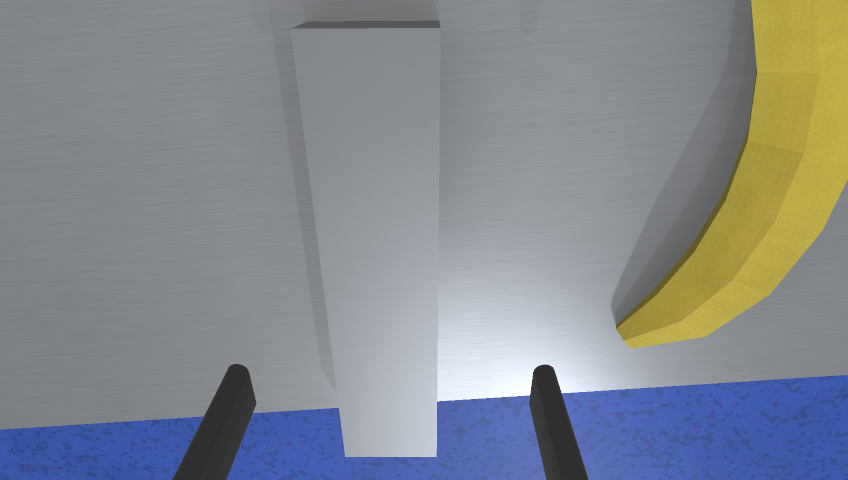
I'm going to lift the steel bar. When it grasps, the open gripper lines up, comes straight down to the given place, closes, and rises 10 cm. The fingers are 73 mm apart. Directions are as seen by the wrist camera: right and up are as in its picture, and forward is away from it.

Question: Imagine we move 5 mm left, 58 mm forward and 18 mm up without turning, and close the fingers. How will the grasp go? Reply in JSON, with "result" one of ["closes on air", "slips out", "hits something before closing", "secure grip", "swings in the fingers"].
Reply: {"result": "secure grip"}

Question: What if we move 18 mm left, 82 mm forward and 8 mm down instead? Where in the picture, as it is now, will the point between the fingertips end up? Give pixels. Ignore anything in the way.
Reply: (361, 346)

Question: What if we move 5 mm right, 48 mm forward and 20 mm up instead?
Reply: (413, 289)

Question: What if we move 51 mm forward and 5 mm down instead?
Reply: (400, 356)

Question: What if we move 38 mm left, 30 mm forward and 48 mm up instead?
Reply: (282, 210)

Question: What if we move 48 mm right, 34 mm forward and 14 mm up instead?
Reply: (543, 311)

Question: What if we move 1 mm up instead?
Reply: (391, 380)

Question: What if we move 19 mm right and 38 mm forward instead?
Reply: (455, 351)

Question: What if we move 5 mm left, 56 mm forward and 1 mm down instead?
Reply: (389, 343)
